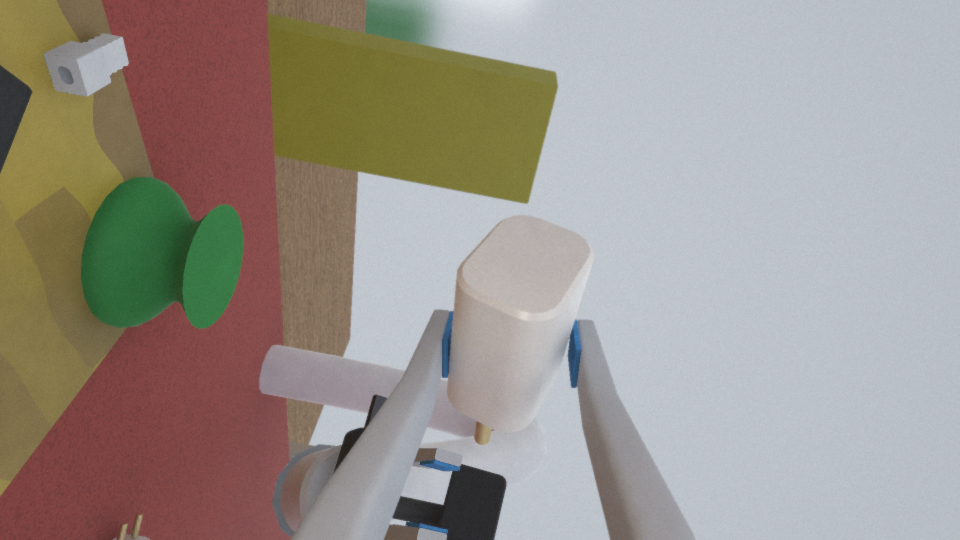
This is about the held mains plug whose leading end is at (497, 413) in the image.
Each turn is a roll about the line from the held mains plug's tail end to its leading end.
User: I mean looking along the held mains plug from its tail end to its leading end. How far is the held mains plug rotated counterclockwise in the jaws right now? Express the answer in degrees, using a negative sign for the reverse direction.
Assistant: -23.5
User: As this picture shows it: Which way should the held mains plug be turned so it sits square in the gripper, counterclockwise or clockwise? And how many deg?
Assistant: counterclockwise, 23.5 degrees
